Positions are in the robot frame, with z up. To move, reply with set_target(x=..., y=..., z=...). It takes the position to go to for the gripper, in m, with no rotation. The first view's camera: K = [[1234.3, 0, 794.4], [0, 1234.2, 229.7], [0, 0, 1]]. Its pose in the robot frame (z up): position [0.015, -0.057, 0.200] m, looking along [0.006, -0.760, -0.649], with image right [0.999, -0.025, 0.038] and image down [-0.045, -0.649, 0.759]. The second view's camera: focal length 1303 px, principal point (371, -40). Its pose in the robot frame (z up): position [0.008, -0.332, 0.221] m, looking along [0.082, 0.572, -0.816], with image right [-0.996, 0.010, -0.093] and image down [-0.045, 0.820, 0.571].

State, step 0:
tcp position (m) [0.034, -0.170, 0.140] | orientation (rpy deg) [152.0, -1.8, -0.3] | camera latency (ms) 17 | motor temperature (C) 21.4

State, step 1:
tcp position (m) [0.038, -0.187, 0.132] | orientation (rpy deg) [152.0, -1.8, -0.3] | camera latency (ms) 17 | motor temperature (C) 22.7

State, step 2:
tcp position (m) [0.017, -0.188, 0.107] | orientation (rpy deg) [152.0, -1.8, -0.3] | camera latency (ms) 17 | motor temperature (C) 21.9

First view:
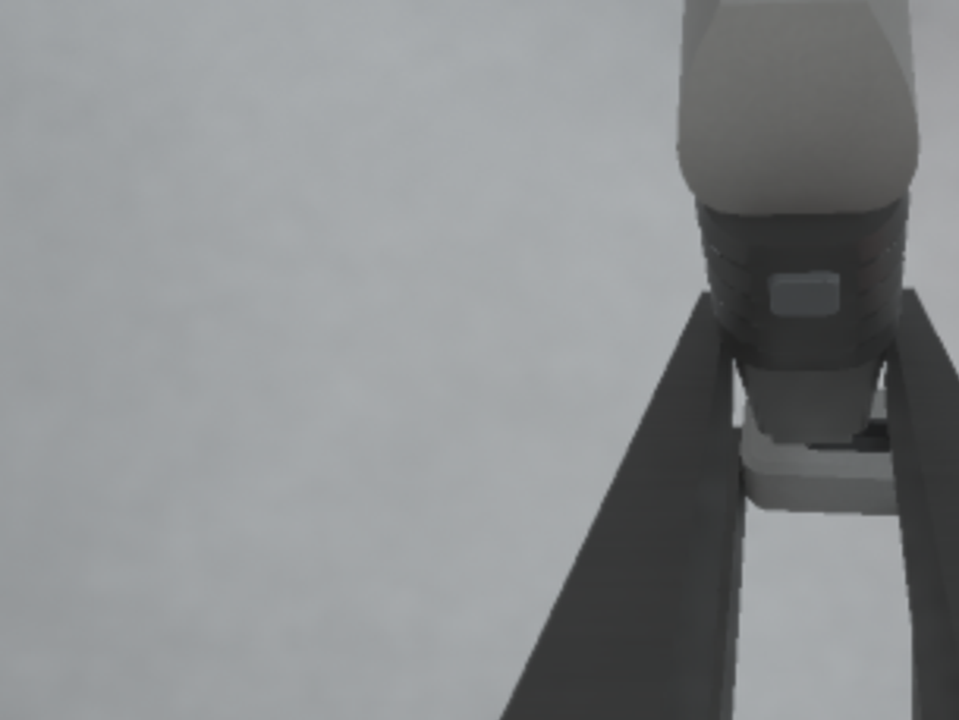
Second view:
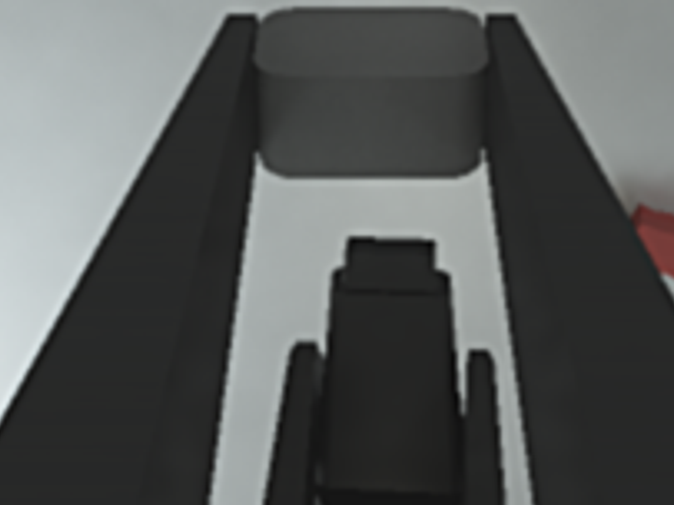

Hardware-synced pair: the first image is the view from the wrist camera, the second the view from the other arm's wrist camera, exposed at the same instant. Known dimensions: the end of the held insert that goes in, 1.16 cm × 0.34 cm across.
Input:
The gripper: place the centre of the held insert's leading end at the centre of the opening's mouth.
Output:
set_target(x=0.023, y=-0.198, z=0.101)
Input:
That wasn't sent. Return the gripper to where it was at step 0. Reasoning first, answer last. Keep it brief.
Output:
Now at [0.017, -0.188, 0.107]
Move by [0.017, 0.018, 0.033]
x: 0.017 + 0.017 = 0.034
y: -0.188 + 0.018 = -0.170
z: 0.107 + 0.033 = 0.140
Answer: set_target(x=0.034, y=-0.170, z=0.140)
